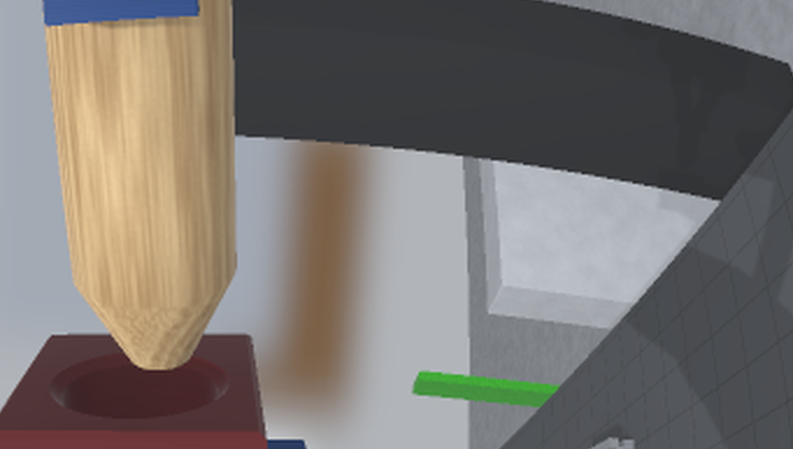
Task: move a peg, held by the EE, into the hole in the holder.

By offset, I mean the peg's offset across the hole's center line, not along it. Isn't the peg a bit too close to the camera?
No

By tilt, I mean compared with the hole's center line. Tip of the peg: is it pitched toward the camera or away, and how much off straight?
Away, 12°

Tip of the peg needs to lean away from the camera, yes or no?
No

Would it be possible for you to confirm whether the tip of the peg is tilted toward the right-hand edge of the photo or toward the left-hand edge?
It is tilted toward the right-hand edge.

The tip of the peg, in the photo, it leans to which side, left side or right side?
right

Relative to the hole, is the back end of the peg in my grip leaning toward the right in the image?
No

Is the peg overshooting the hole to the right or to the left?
right

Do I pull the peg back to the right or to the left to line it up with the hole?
left
